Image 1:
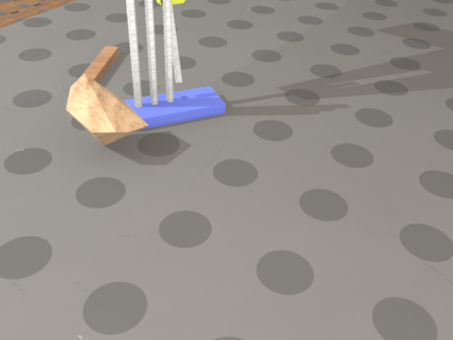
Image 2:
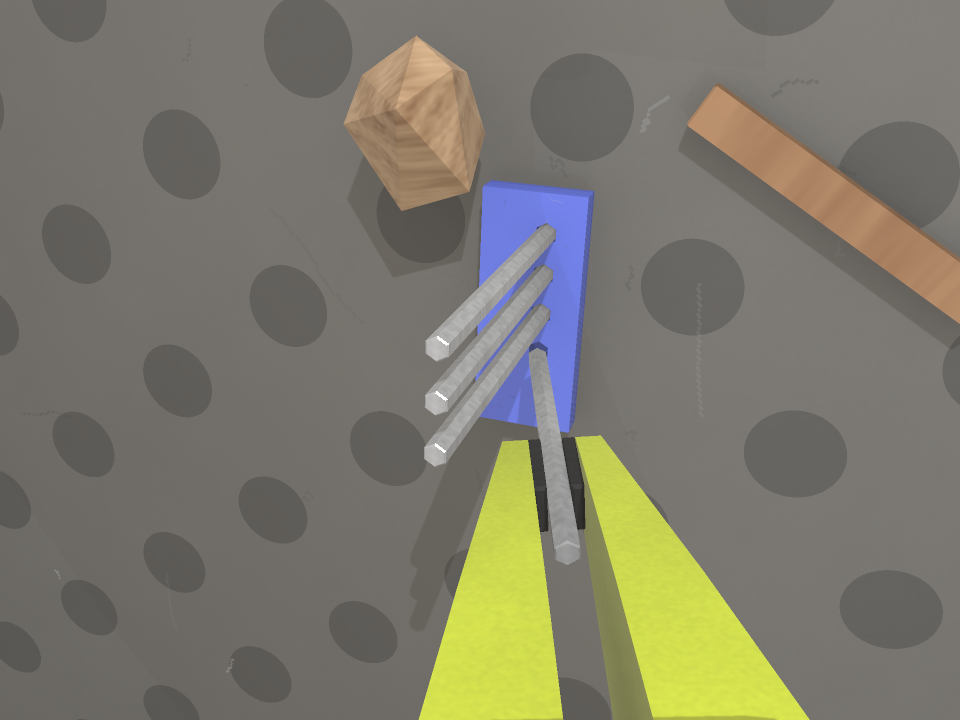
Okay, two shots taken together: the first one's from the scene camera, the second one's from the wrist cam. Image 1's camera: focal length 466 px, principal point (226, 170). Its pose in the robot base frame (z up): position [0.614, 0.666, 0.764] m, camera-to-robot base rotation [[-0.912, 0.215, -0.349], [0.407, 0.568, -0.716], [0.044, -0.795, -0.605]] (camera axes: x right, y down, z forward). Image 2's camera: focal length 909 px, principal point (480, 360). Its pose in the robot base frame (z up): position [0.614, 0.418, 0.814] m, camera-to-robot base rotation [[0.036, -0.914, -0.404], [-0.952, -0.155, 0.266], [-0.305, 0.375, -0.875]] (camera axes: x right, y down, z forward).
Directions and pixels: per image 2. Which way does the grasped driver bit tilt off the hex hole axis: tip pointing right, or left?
left

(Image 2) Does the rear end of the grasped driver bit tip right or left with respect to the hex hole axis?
right

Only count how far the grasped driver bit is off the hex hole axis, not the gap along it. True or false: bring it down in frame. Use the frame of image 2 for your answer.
True

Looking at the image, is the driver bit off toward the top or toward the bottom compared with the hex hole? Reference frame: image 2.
It's off toward the top of the image.

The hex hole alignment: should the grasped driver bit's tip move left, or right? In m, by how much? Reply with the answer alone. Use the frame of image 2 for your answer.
0.0019 m left

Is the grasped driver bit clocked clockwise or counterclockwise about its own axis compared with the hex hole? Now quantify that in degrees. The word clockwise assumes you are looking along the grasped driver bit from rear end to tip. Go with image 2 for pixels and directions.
6 degrees counterclockwise

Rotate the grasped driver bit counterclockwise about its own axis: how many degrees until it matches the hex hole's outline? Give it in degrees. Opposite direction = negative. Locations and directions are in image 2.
-6
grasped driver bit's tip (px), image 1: (179, 82)
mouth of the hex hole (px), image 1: (185, 97)
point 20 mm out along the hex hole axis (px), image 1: (184, 62)
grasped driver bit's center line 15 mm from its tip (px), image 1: (175, 53)
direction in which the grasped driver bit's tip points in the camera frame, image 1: [0.10, 0.93, 0.36]
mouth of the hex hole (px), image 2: (538, 351)
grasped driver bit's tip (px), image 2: (537, 356)
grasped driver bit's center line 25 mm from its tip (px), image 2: (545, 411)
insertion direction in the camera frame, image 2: [0.31, -0.38, 0.88]
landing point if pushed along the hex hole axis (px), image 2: (547, 341)
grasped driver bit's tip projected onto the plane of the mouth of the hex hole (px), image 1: (179, 96)

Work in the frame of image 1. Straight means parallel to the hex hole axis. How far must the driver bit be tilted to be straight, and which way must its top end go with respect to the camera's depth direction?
17 degrees, top end toward the camera

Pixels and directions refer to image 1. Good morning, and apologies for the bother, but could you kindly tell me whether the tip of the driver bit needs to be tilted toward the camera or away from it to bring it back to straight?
Away

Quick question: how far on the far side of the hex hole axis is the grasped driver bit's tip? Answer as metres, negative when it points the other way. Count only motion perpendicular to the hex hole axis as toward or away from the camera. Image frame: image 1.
0.0009
